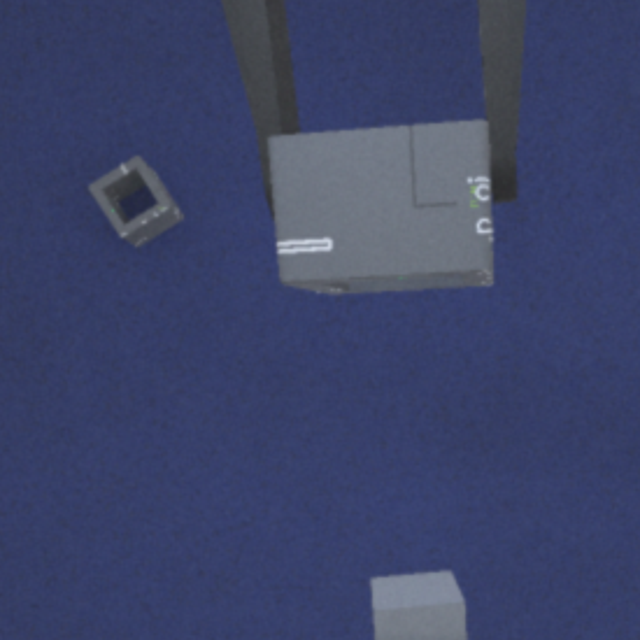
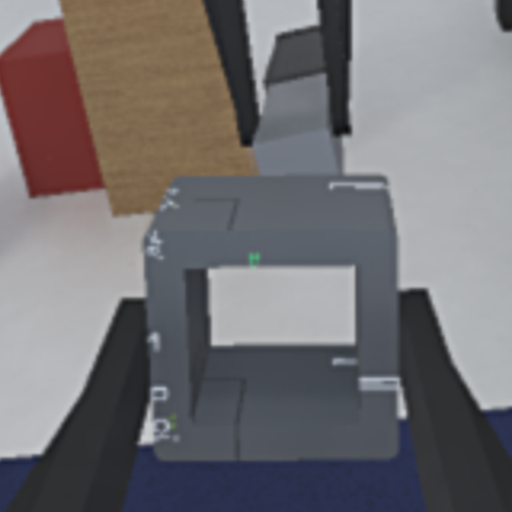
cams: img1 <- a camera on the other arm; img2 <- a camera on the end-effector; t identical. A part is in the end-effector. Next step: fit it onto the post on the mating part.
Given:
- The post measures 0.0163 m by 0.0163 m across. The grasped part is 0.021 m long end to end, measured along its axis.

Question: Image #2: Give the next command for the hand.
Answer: Twist the part 12.3 degrees counterclockwise, as seen from its tail end. Shift the part 0.30 cm away from the camera. Then slide it straight on.
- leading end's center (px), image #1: (398, 284)
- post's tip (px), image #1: (415, 589)
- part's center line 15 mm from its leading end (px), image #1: (393, 192)
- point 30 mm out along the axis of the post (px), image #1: (406, 433)
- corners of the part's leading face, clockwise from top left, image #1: (277, 283), (493, 271), (493, 285), (329, 294)
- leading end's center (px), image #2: (281, 276)
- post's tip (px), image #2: (299, 172)
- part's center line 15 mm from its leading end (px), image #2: (276, 326)
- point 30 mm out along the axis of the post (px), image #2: (293, 228)
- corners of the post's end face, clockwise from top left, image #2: (252, 144), (327, 127), (345, 200), (270, 216)
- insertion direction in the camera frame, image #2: [0.01, -0.18, 0.98]
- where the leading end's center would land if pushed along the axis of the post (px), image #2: (295, 158)
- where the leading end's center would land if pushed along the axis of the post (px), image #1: (416, 595)
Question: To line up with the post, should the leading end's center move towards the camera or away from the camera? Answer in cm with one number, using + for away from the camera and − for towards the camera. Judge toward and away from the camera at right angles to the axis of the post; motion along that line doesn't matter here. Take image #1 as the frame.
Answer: +0.32
